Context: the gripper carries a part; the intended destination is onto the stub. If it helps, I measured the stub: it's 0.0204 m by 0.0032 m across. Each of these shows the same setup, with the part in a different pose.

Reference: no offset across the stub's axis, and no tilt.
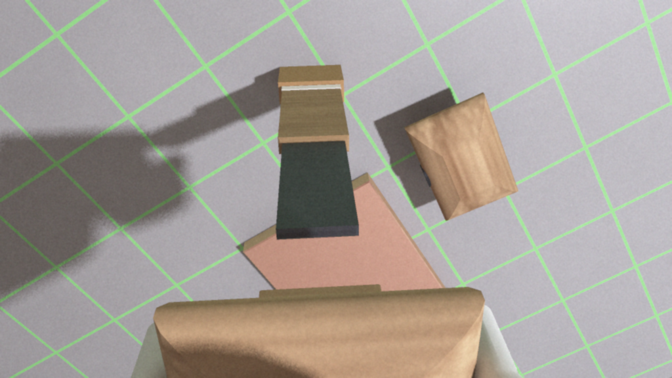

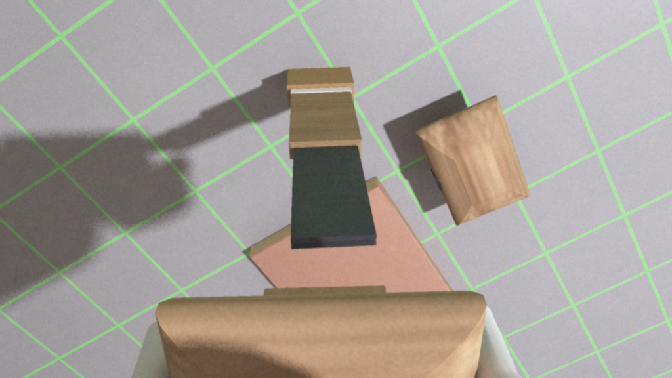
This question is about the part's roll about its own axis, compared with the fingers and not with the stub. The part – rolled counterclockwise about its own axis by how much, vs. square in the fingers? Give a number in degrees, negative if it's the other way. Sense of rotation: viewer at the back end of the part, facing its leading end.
0
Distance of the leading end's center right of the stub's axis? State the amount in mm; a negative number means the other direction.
-3
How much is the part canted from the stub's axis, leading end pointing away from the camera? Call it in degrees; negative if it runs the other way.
0
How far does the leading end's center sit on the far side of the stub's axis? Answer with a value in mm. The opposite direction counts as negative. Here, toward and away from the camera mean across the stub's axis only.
0
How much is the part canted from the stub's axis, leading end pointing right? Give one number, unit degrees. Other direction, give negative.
+2
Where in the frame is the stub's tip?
(334, 243)
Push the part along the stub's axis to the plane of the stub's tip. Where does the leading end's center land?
(322, 246)
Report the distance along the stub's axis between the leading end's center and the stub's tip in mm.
19 mm

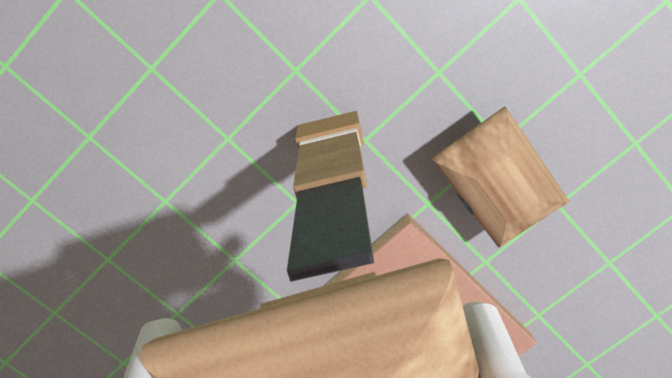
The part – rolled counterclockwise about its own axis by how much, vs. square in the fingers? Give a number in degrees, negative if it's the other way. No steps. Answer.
+16
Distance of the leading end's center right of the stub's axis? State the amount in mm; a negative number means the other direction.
-2
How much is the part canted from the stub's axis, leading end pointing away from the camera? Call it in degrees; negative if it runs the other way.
-8
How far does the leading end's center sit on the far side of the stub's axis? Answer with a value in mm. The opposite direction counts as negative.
-1
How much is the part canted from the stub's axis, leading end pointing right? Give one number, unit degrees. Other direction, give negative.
-3
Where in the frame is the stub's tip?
(330, 268)
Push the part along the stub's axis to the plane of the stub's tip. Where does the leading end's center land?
(323, 264)
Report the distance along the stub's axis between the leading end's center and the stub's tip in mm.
15 mm

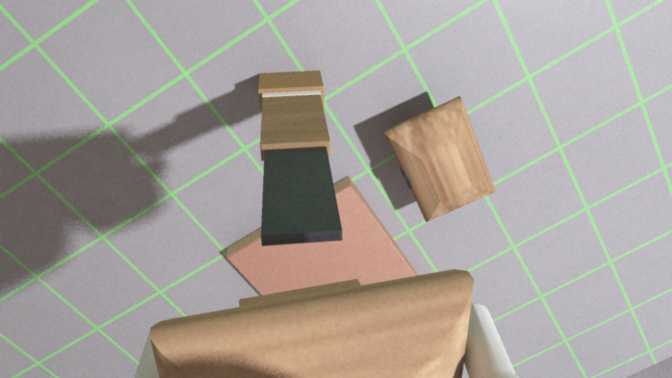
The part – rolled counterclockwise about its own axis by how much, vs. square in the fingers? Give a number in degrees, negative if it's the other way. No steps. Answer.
0
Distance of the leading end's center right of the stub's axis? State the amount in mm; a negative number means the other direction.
-1
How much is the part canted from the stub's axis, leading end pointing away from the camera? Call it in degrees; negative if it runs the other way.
0
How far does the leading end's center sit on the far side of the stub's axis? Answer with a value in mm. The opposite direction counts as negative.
-3
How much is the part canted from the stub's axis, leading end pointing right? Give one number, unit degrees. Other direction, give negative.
-8
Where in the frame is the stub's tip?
(302, 240)
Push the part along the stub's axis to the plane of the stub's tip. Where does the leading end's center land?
(296, 230)
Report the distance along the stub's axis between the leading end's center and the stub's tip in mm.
27 mm

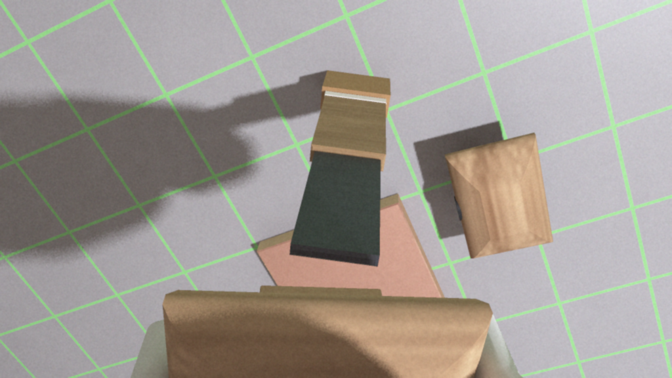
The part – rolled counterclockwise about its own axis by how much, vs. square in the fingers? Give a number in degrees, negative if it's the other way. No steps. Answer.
-6
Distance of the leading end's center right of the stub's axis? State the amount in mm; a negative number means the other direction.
-2
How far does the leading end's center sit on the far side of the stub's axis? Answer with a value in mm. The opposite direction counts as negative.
+2
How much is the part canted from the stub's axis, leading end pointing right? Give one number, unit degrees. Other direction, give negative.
-7
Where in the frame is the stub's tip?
(334, 257)
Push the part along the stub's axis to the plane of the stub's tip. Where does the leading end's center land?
(326, 262)
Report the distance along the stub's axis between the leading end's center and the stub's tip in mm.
13 mm

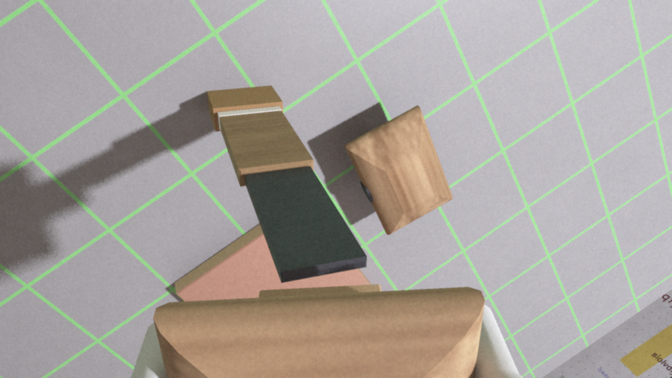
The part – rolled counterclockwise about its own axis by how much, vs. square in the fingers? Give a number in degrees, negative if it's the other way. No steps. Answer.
0
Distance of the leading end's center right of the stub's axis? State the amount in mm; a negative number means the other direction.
-4
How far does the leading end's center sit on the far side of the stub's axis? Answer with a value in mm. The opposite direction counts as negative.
-3
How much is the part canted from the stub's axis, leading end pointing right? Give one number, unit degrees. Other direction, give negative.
+14
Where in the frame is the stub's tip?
(325, 271)
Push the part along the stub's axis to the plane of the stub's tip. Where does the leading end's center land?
(306, 268)
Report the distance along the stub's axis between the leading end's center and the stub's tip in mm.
12 mm

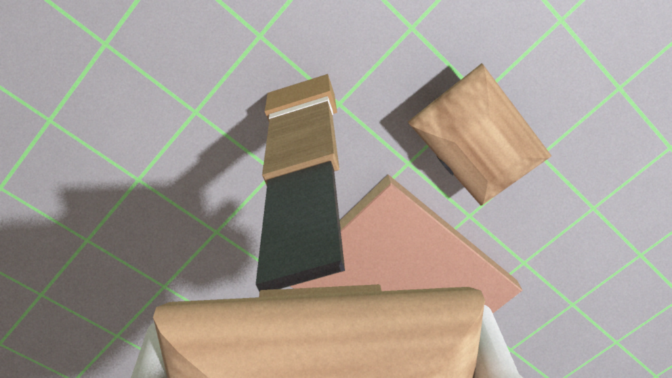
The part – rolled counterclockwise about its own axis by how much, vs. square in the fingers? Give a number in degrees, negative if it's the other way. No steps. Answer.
0
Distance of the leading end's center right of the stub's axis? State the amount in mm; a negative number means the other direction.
+4
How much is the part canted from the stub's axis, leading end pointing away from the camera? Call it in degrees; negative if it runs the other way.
0
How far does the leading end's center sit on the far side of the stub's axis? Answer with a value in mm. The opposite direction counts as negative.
-3
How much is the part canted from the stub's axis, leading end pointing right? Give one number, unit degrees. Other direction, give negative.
0
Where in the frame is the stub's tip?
(300, 279)
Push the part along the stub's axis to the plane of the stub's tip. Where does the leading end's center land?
(319, 268)
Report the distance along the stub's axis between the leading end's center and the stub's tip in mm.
11 mm

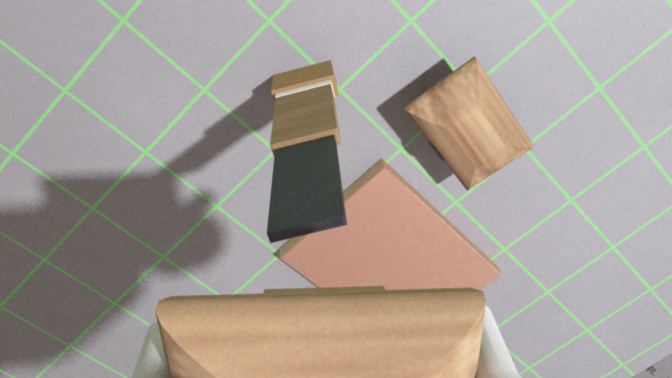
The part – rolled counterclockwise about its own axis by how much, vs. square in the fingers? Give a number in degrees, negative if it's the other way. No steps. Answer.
0
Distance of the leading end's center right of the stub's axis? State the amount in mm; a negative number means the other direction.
+4
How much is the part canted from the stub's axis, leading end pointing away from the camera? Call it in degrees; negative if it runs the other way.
+1
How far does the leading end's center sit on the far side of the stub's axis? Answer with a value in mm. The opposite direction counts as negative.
-2
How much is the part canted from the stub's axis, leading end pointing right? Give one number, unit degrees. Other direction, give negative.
+2
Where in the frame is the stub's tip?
(306, 230)
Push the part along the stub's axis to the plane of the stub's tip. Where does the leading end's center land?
(320, 224)
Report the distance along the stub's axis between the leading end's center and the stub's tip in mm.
29 mm
